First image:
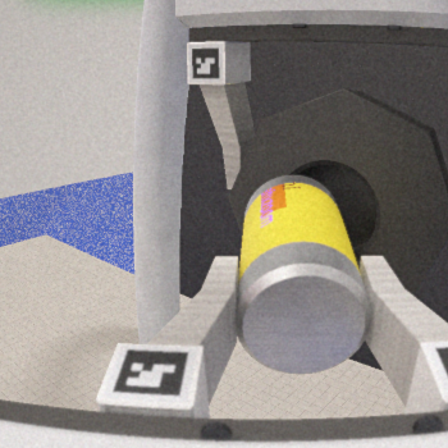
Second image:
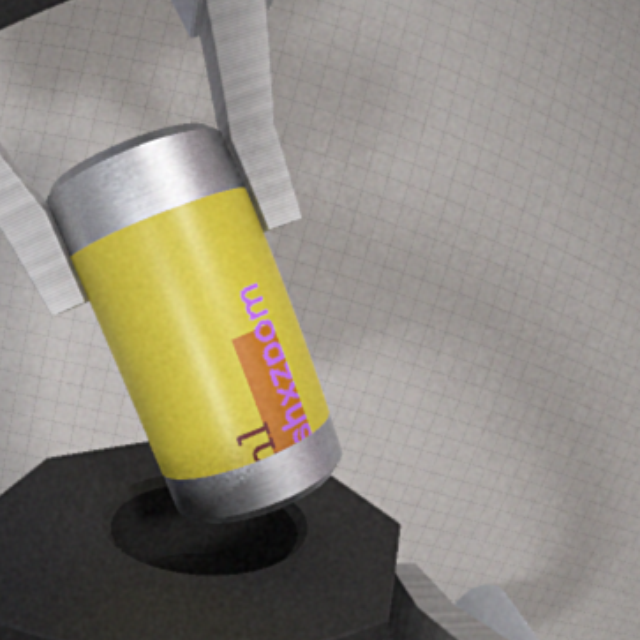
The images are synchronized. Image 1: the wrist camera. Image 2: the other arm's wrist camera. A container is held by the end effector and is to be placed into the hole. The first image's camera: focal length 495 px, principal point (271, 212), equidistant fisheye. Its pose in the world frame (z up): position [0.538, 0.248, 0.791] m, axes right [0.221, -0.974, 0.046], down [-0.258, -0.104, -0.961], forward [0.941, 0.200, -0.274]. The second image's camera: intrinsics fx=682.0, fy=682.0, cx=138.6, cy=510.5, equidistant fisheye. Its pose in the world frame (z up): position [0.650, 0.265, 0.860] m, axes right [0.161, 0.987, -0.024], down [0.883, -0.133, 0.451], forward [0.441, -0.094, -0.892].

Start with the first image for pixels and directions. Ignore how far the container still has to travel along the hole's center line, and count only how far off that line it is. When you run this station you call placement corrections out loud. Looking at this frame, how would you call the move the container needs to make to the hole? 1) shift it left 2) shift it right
2
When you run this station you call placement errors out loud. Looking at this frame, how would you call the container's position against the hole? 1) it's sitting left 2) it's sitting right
1
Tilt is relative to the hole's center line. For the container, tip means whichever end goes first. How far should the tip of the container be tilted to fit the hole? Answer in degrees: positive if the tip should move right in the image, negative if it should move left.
+22.1°
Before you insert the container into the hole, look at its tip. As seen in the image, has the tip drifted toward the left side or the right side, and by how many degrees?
The left side, 22.1 degrees
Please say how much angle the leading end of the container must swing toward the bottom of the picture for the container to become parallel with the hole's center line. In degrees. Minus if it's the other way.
10.4
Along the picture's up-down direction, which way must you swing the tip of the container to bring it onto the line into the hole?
Downward
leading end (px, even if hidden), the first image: (291, 217)
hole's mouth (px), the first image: (325, 215)
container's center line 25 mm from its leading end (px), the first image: (295, 249)
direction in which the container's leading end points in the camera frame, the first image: [-0.01, -0.39, 0.92]
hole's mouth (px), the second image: (204, 517)
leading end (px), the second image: (261, 485)
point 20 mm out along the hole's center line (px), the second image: (209, 421)
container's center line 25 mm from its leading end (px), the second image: (215, 364)
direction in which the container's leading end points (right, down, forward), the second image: [0.38, 0.88, 0.29]
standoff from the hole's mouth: 6.5 mm
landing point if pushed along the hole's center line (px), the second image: (259, 515)
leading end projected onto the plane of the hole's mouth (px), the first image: (297, 213)
